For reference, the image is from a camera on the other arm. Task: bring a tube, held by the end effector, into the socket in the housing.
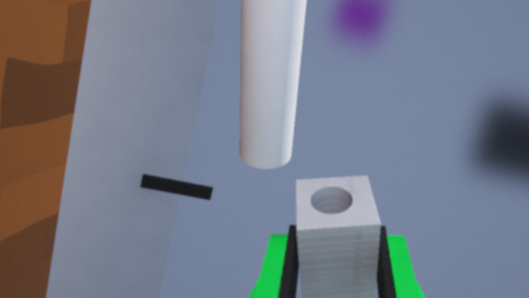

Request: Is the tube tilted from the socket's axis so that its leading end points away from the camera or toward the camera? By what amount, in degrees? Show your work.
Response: Leading end at (265, 153)
20 mm back along its center line: (270, 67)
If it were straight, that would be at (255, 65)
The difference has a component of 1.5 px toward the camera
At about 1.78 px/mm, that's 1.5 / 1.78 = 0.8 mm
Its rear end leans asin(0.8 / 20) = 2° that way, so its leading end points away from the camera
=> away, 2°
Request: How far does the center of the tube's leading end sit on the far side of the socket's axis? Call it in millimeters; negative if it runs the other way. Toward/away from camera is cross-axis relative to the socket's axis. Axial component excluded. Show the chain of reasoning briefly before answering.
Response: Leading end at (265, 153), socket at (331, 199)
Gap along the axis ≈ 21.6 mm
Pushed straight in, it lands at (274, 226)
Its miss has a component of 22.3 px toward the camera
Scale that way ≈ 2.61 px/mm
Offset = 22.3 / 2.61 = 8.5 mm
=> -8.5
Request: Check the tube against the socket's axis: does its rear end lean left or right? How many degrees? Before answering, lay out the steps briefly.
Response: Leading end at (265, 153)
20 mm back along its center line: (270, 67)
If it were straight, that would be at (255, 65)
The difference has a component of 15.3 px right
At about 5.28 px/mm, that's 15.3 / 5.28 = 2.9 mm
Its rear end leans asin(2.9 / 20) = 8° that way, so its leading end points left
=> right, 8°
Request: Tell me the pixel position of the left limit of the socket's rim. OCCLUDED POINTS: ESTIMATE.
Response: (310, 201)
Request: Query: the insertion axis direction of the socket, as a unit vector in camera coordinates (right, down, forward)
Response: [0.01, 0.87, 0.50]
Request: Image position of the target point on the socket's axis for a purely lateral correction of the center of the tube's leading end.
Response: (330, 130)
